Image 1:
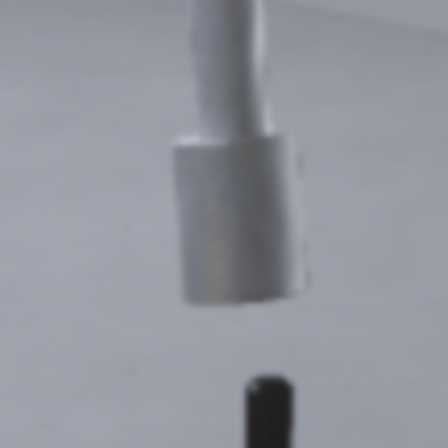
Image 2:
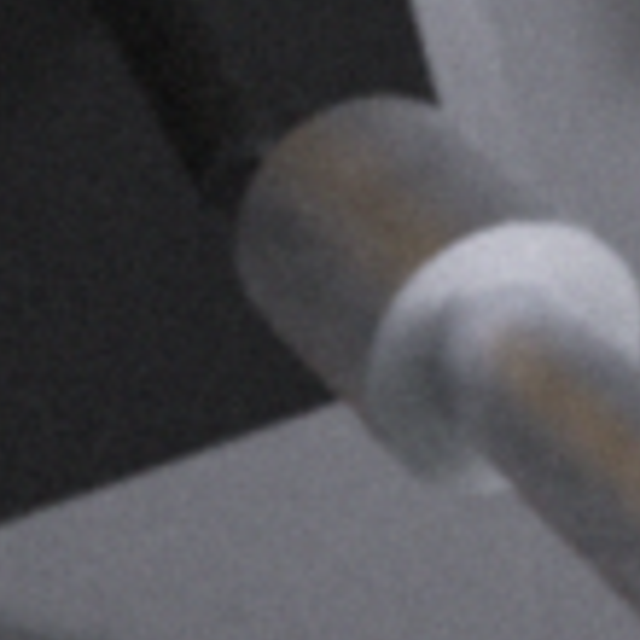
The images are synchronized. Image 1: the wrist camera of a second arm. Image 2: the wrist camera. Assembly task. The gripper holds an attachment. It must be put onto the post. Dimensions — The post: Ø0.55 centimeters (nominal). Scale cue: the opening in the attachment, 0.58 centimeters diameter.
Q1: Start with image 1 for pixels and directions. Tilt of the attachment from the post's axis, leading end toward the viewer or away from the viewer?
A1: Toward

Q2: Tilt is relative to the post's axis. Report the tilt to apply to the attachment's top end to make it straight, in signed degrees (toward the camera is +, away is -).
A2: +5°

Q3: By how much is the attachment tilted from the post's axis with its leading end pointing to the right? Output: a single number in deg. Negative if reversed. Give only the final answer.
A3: 5

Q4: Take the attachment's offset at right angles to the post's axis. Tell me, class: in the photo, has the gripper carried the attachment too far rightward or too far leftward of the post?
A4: It has carried it too far leftward.

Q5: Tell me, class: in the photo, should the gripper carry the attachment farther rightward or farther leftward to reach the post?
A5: It should carry it farther rightward.

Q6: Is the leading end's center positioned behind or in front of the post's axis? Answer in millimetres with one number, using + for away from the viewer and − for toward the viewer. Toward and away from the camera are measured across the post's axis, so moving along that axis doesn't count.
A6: 2.9

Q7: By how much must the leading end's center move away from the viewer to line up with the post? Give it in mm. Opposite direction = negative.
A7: -2.9

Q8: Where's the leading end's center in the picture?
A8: (246, 295)

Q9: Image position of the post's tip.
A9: (269, 379)

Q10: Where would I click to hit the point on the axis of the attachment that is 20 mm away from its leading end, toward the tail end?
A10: (233, 121)

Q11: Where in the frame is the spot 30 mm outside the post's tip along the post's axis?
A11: (272, 118)

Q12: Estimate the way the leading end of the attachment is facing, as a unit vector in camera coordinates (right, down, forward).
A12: [0.07, 1.00, 0.00]

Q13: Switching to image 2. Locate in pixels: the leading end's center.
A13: (361, 222)

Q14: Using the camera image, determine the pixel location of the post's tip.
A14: (251, 186)

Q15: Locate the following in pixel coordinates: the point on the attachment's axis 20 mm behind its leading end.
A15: (522, 374)

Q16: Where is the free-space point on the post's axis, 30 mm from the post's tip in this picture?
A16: (406, 446)

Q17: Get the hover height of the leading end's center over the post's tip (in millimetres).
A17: 9.1 mm

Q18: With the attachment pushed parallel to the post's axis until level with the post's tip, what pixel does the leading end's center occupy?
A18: (316, 152)

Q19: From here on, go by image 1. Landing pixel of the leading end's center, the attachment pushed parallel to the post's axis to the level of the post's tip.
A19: (245, 373)

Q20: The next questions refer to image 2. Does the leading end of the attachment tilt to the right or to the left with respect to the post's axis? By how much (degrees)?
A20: Left, 6 degrees

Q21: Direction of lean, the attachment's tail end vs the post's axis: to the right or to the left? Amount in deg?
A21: Right, 6 degrees
